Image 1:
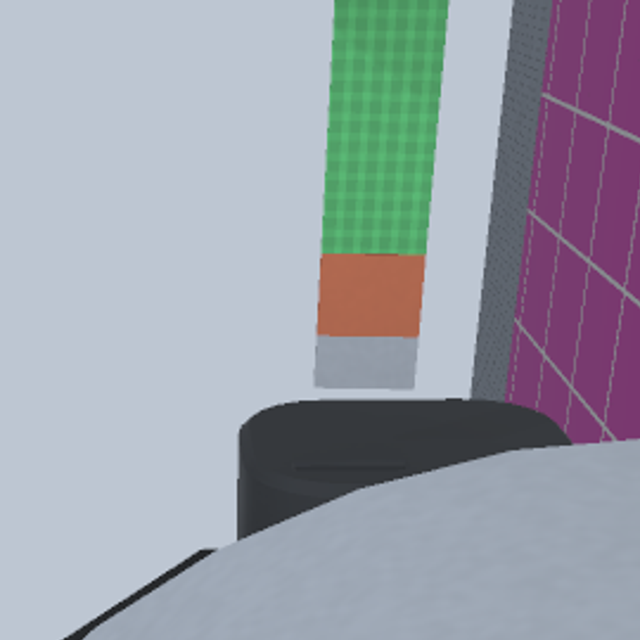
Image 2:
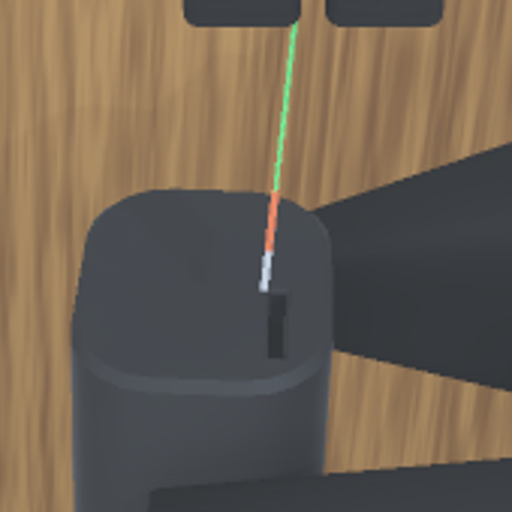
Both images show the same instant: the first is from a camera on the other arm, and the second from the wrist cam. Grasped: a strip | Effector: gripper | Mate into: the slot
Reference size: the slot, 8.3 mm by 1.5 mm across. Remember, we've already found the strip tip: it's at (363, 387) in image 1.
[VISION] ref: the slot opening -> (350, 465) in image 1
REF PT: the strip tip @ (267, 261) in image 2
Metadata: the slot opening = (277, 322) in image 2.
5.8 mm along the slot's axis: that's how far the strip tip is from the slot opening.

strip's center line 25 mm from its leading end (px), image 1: (389, 25)
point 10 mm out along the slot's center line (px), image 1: (357, 335)
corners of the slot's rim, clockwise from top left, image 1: (295, 462), (403, 461), (406, 468), (296, 469)
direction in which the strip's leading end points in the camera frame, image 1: [0.00, 0.87, 0.50]
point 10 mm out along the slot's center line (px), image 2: (281, 227)
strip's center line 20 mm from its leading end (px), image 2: (290, 59)
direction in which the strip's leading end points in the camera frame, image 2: [-0.10, 0.89, 0.45]
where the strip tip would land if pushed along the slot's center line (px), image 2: (265, 315)
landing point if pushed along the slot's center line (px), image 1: (359, 460)
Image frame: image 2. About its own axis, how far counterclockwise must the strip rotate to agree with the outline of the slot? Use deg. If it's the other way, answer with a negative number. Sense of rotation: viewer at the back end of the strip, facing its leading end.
3
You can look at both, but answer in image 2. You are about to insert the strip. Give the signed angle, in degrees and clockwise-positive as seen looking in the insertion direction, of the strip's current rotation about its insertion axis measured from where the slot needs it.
+3°
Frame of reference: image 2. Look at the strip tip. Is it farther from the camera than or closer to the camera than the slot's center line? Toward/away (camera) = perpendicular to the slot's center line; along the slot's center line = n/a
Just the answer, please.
farther
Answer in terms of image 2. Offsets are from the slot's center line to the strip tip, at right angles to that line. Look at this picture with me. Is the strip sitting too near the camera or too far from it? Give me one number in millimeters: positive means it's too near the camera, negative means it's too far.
-0.8 mm
